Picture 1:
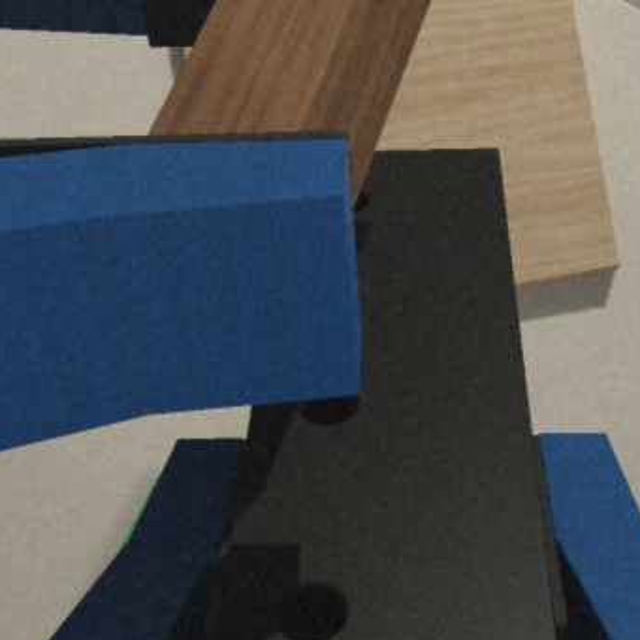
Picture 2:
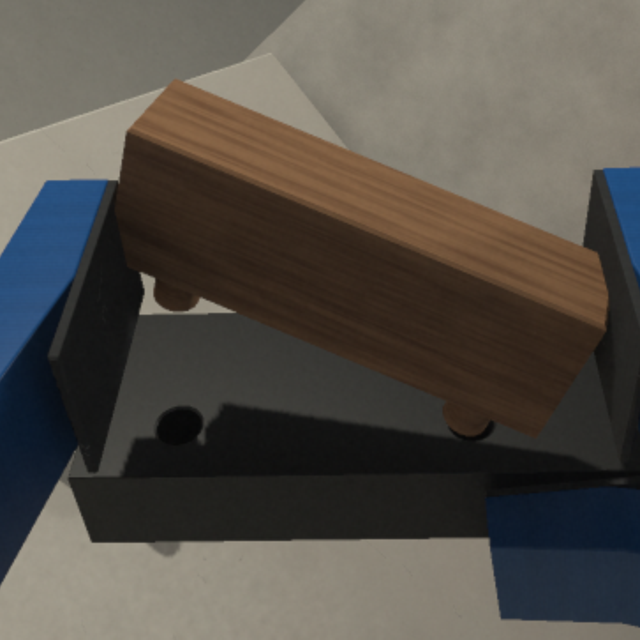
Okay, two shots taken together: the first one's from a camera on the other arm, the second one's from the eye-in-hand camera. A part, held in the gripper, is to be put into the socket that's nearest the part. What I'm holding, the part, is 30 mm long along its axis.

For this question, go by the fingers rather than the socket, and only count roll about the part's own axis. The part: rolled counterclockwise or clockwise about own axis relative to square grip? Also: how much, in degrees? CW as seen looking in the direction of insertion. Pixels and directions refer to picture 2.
16 degrees clockwise
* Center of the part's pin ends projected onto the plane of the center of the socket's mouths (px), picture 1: [337, 290]
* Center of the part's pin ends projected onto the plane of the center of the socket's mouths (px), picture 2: [324, 423]
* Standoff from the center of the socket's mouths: 13.9 mm
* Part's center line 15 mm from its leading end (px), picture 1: [313, 99]
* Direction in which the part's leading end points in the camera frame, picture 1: [0.05, 0.47, 0.88]
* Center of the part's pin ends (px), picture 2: [318, 357]
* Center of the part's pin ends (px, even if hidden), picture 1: [329, 195]
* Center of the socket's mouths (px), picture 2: [324, 423]
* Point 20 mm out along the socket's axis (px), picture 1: [325, 148]
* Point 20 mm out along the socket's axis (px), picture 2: [315, 326]
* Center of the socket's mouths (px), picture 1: [337, 290]

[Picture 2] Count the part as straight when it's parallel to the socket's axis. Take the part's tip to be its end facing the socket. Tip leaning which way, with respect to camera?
Away from the camera.

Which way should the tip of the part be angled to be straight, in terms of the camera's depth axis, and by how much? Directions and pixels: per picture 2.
Toward the camera, 4°

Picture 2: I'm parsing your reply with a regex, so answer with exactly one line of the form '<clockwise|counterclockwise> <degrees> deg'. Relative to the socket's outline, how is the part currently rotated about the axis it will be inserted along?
clockwise 16 deg

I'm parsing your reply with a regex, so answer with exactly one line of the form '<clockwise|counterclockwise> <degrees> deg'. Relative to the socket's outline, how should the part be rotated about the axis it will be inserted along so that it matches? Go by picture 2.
counterclockwise 16 deg

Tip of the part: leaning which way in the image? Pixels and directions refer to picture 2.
Left
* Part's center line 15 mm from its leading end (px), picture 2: [347, 282]
